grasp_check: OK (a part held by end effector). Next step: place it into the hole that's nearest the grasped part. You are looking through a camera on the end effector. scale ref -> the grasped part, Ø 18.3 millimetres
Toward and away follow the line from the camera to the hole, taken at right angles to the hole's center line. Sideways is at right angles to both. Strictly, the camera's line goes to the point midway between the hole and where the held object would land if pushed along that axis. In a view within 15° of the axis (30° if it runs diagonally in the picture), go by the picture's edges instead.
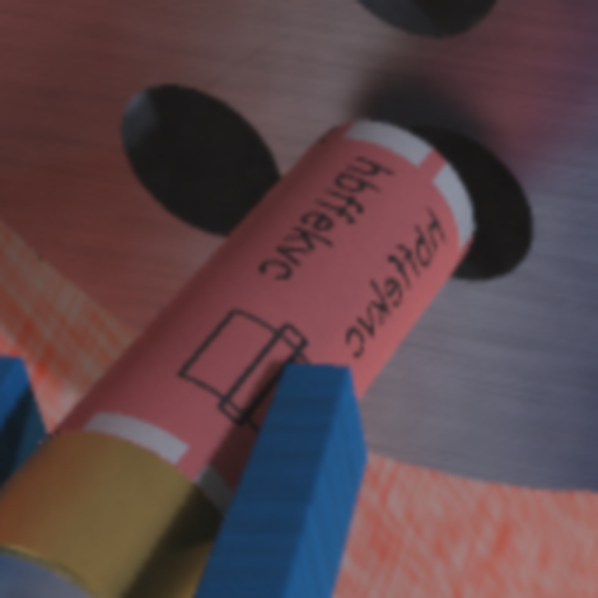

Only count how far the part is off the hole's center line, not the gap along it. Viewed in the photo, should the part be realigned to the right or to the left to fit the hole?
Right
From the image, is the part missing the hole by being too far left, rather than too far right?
Yes
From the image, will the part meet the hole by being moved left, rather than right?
No
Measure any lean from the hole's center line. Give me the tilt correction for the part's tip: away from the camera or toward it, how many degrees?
Toward the camera, 1.7°
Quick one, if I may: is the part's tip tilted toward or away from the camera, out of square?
Away
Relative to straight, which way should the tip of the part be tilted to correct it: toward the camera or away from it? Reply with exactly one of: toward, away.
toward
